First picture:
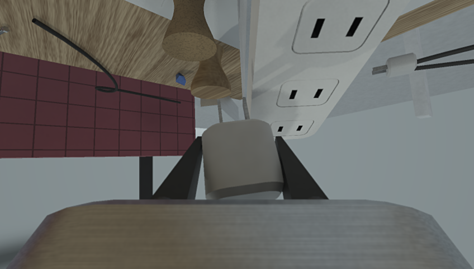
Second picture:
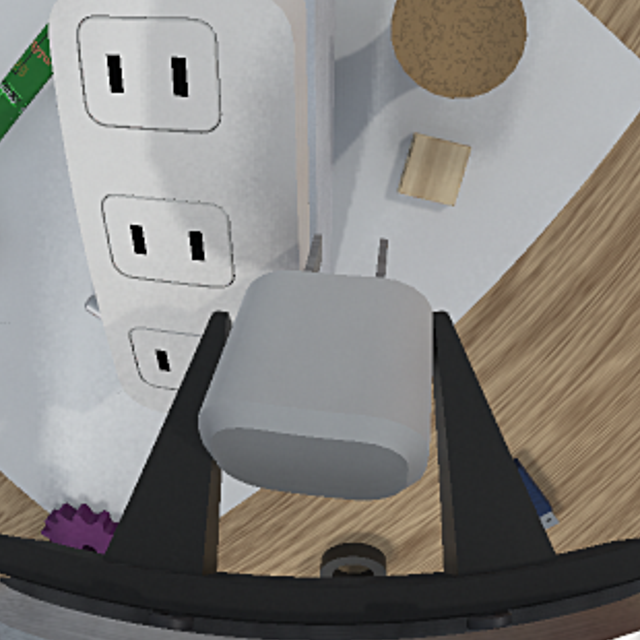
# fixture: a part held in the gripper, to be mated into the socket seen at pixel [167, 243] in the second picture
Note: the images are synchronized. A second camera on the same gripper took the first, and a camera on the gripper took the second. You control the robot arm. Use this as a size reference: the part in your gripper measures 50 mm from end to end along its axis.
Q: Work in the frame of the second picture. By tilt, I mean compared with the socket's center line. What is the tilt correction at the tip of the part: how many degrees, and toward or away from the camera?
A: 6° away from the camera

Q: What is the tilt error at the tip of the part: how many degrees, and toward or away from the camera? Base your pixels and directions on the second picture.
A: 6° toward the camera

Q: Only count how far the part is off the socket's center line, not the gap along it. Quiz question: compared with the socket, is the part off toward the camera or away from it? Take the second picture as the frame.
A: Toward it

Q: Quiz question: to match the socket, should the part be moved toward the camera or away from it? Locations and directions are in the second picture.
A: Away from it

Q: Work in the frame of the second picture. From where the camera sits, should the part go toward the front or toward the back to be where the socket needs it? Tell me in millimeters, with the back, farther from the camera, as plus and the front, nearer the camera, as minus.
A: +12 mm

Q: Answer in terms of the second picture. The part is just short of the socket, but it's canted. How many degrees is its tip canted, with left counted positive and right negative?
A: -4°

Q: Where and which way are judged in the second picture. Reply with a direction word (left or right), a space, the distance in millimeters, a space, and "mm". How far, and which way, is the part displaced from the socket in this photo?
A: right 35 mm

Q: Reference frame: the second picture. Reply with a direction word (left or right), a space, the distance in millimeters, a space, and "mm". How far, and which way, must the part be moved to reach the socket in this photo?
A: left 35 mm

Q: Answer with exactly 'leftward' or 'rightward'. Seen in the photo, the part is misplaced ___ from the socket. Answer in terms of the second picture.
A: rightward
